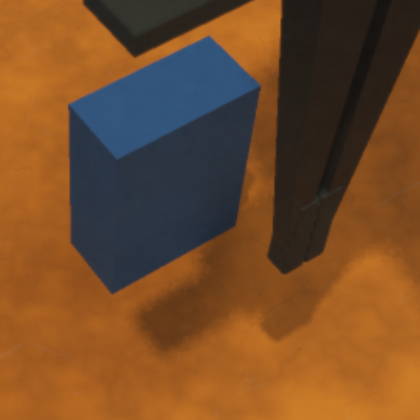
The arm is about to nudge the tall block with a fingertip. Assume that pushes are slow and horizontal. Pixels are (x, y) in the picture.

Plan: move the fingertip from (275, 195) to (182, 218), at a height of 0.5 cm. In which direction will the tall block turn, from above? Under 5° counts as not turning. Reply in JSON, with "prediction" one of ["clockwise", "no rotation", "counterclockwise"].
{"prediction": "no rotation"}
